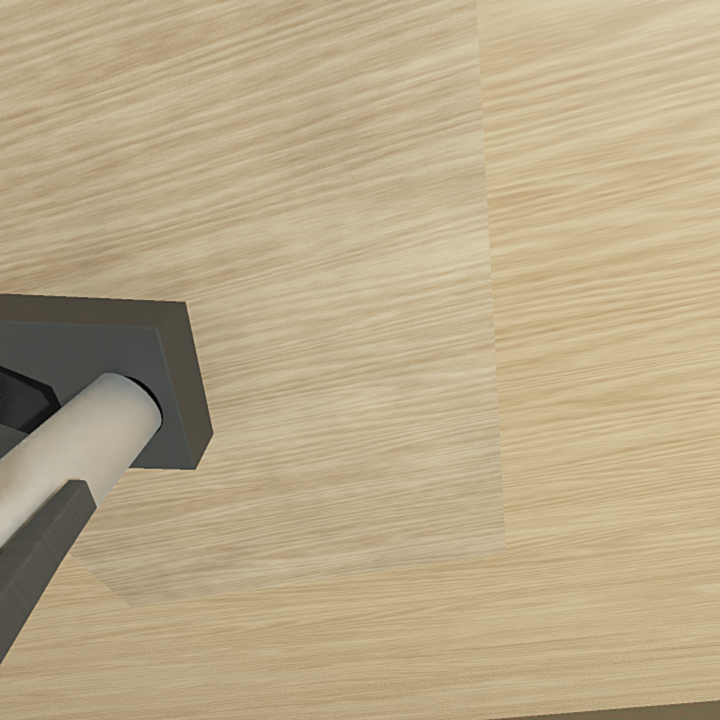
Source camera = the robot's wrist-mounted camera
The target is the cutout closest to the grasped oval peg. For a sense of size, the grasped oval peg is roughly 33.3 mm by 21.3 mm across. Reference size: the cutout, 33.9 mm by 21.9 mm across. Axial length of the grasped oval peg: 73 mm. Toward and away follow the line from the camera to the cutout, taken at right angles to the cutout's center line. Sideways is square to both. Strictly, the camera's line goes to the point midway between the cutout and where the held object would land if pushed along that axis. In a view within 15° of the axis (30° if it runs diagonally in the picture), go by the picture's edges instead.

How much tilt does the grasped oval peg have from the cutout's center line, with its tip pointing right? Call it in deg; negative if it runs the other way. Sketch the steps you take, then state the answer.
Tip at [130, 403]
50 mm back along its center line: [37, 500]
If it were straight, that would be at [44, 500]
The difference has a component of 5.3 px left
At about 3.56 px/mm, that's 5.3 / 3.56 = 1.5 mm
Its back end leans asin(1.5 / 50) = 2° that way, so its tip points right
Final answer: 2
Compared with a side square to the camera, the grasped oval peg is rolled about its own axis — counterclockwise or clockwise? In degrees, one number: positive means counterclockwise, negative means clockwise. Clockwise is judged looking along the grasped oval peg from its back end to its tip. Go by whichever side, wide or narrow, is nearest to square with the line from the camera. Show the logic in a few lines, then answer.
Across its tip, its midline runs from [104, 374] to [154, 429]
Square to the camera, that would run from [95, 380] to [163, 424]
So it's rolled about 21° clockwise
Final answer: -21
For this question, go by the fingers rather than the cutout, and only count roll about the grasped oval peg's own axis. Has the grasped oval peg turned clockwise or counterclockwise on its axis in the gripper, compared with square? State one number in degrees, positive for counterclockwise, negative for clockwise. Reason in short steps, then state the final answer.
Across its tip, its midline runs from [104, 374] to [154, 429]
Square in the fingers, that would run from [119, 372] to [140, 431]
So it's rolled about 25° counterclockwise
Final answer: 25
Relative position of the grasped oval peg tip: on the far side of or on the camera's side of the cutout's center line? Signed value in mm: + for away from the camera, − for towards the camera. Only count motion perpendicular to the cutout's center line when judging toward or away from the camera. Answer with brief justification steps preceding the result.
Tip at [130, 403], cutout at [136, 407]
Gap along the axis ≈ 0.6 mm
Pushed straight in, it lands at [131, 402]
Its miss has a component of 1.9 px towards the camera
Scale that way ≈ 1.67 px/mm
Offset = 1.9 / 1.67 = 1.1 mm
Final answer: -1.1
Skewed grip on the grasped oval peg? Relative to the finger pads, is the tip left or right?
Right
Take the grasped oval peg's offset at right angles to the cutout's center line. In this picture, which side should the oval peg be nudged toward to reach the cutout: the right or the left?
It should be nudged toward the right.
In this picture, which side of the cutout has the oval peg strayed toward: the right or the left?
It has strayed toward the left.
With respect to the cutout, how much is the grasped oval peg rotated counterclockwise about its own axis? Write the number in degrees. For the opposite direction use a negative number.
25
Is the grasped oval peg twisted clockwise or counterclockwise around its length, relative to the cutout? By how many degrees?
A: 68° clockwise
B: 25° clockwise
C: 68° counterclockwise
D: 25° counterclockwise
D
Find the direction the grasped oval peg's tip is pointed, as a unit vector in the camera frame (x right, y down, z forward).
[0.03, -0.51, 0.86]
